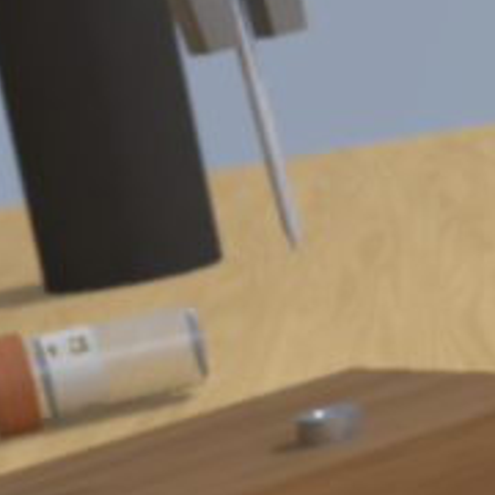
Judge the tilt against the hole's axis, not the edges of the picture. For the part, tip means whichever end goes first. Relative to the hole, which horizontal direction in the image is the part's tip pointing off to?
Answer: Right
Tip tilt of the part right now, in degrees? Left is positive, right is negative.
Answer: -3°
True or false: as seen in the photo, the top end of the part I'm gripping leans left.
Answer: True
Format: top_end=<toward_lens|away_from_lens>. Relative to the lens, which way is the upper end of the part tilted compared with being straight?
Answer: top_end=away_from_lens
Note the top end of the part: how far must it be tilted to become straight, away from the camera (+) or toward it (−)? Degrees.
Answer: -9°
